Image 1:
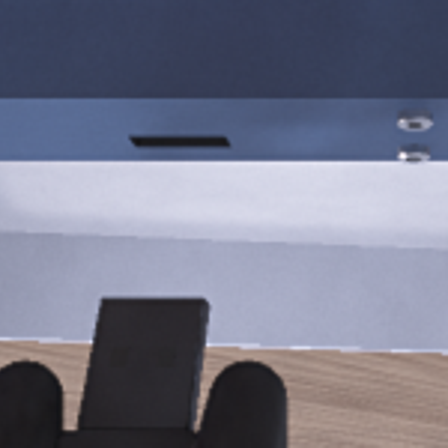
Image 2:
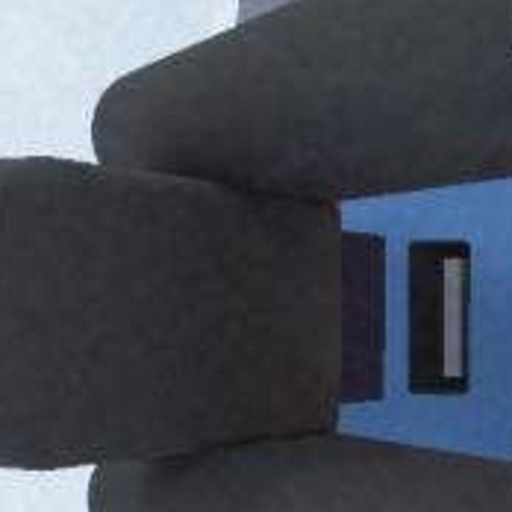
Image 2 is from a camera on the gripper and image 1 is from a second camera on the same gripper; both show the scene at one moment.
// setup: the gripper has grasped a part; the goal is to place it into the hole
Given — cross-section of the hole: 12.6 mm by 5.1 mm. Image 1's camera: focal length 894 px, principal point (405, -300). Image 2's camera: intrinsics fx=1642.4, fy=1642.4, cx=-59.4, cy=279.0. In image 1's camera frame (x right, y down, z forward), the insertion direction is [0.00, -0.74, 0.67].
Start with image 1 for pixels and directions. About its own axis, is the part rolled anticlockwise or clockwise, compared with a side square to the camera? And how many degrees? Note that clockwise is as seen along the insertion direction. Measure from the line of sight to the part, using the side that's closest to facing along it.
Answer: 13 degrees anticlockwise
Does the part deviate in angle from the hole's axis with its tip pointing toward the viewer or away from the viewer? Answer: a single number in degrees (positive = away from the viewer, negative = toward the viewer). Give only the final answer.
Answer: 0
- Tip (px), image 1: (156, 299)
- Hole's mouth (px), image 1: (180, 142)
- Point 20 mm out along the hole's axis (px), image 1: (150, 330)
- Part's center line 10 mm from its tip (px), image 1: (139, 409)
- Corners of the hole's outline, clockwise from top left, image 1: (126, 136), (226, 136), (232, 148), (135, 148)
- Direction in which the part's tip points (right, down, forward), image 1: [0.00, -0.74, 0.67]
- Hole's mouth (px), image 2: (438, 317)
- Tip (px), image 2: (356, 317)
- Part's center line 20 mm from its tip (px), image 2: (235, 315)
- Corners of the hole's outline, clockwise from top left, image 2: (407, 240), (470, 239), (469, 396), (406, 393)
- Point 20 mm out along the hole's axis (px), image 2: (343, 315)
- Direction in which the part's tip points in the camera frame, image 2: [0.58, 0.02, 0.81]
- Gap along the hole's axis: 17.1 mm
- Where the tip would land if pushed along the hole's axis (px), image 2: (436, 318)
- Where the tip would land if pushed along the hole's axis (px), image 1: (181, 142)
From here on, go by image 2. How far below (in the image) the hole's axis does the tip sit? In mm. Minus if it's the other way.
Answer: +0.1
